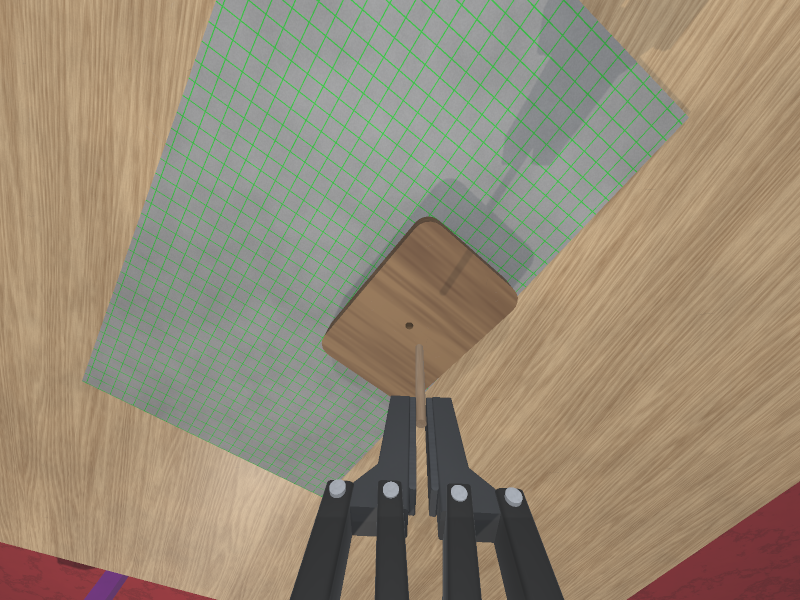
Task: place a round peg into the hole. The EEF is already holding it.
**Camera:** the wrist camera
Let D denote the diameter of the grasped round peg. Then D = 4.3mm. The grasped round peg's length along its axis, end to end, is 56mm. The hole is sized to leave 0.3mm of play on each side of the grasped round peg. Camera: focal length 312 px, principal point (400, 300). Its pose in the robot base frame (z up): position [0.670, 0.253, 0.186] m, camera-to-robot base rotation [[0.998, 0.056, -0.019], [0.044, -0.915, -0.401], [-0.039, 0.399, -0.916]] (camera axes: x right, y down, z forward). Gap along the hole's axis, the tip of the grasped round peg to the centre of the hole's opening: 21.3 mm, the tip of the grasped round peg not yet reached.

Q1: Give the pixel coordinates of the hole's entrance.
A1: (409, 325)

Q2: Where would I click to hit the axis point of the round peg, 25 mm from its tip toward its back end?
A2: (419, 375)

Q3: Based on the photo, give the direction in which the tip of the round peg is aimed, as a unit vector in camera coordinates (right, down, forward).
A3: [0.04, -0.38, 0.92]

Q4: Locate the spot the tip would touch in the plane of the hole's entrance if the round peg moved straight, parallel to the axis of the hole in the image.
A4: (418, 328)

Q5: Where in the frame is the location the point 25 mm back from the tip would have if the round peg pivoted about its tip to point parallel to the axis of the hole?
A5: (420, 375)

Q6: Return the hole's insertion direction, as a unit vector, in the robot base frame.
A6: [0.00, 0.00, -1.00]

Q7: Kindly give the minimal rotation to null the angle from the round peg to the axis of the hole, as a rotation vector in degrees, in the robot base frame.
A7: [1, 0, 0]

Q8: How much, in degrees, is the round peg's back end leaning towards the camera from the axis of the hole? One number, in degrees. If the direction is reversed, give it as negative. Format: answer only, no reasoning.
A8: 1

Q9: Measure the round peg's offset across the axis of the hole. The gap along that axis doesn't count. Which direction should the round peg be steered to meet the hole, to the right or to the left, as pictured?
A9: It should be steered to the left.

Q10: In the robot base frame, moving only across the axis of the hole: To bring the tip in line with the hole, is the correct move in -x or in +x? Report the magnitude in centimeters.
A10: 0.58 cm -x

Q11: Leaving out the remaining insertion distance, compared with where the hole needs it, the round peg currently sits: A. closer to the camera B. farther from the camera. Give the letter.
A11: B

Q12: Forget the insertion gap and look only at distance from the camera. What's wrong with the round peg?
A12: Too far from the camera.

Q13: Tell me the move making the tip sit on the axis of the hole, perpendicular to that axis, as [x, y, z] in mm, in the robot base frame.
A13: [-5.8, 1.6, 0.0]
